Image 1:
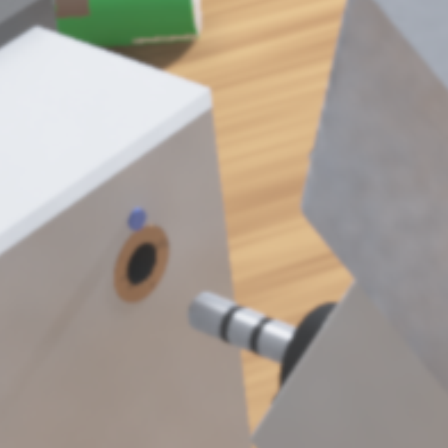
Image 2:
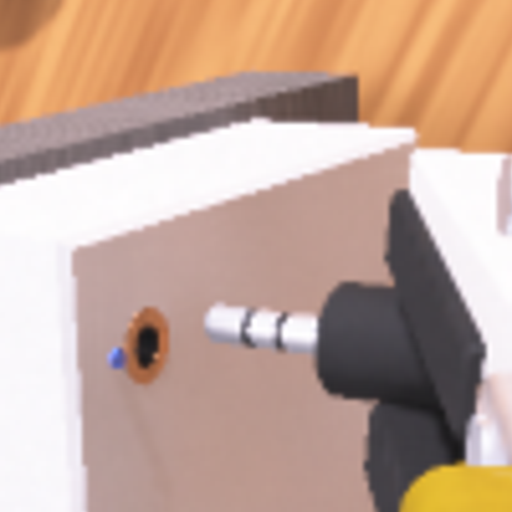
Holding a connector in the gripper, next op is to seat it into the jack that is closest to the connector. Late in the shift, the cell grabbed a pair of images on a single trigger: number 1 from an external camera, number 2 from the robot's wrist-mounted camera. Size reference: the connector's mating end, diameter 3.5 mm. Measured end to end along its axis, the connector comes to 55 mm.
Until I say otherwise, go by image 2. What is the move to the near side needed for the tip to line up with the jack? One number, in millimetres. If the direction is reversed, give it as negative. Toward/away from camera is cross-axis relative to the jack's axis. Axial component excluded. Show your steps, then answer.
Image 2: tip at x=212, y=323, jack at x=146, y=346
Image 1: tip at x=196, y=309, jack at x=141, y=263
Let g be the gap along the axis, d the offset away from image 2's camera, and s the offset downward in image 2
s ≈ -2.9 mm
In image 2 it looks 5.8 mm out along the axis: 0.83 g + 0.56 d + 0.01 s = 5.8
In image 1 it looks 1.9 mm across the axis (down is positive): 0.89 d + 0.46 s = 1.9
Solving: g = 4.6 mm, d = 3.6 mm
Answer: +3.6

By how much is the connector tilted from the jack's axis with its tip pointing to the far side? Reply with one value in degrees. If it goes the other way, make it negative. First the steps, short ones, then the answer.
Tip at x=212, y=323
20 mm back along its center line: x=403, y=346
If it were straight, that would be at x=403, y=346
The difference has a component of 0.0 px to the near side
At about 5.12 px/mm, that's 0.0 / 5.12 = 0.0 mm
Its back end leans asin(0.0 / 20) = 0° that way
Answer: 0

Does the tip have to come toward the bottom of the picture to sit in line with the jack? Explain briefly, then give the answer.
Tip at x=212, y=323, jack at x=146, y=346
Gap along the axis ≈ 4.5 mm
Pushed straight in, it lands at x=172, y=318
Its miss has a component of 31.1 px toward the top of the picture
Scale that way ≈ 10.6 px/mm
Offset = 31.1 / 10.6 = 2.9 mm
Answer: yes
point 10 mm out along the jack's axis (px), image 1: x=225, y=297
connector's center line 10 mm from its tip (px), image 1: x=281, y=343
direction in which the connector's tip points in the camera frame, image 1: [-0.83, -0.25, 0.50]
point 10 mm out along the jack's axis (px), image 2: x=237, y=358
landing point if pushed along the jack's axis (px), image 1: x=159, y=293
